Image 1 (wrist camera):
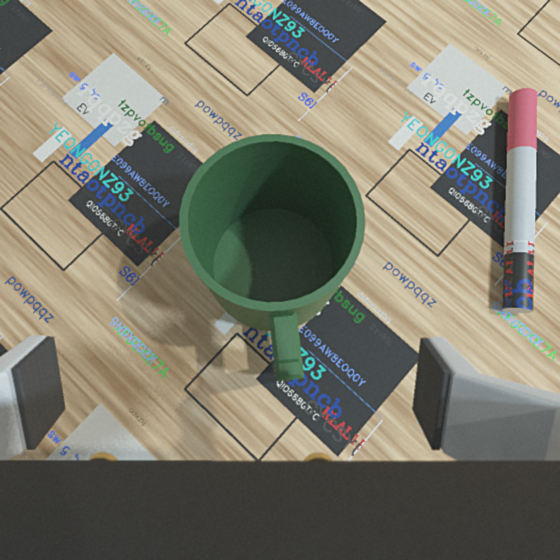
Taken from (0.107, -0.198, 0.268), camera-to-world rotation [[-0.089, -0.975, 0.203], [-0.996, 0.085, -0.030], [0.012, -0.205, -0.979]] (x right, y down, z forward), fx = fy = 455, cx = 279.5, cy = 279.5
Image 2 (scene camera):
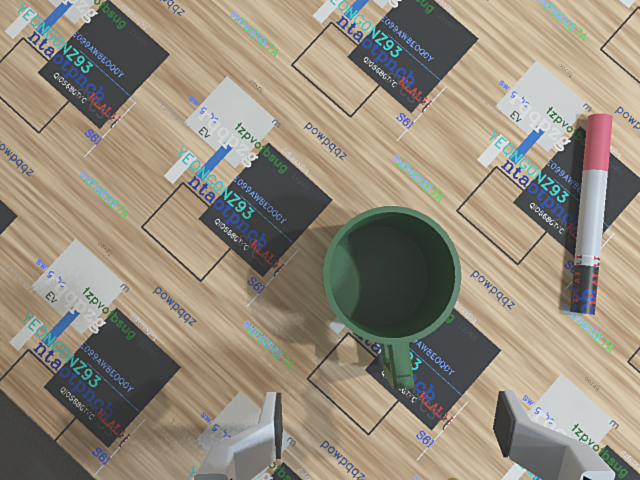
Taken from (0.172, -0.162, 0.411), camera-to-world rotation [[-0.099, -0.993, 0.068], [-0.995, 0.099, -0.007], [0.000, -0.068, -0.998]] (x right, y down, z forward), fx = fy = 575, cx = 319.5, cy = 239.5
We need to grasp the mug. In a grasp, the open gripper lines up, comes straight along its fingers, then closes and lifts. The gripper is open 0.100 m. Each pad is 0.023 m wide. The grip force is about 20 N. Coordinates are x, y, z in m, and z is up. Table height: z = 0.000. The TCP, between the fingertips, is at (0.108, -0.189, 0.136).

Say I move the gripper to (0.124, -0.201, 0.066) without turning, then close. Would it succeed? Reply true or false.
true
